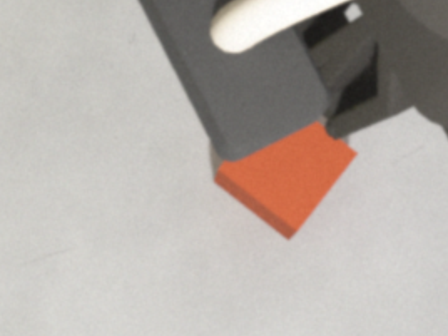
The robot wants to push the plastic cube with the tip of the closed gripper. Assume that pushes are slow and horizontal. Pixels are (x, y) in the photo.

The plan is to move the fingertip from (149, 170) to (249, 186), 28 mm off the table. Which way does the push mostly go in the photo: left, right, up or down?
right

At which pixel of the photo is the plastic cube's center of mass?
(283, 168)

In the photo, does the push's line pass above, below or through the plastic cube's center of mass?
Below it

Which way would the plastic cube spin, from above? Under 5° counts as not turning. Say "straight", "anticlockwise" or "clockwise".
anticlockwise
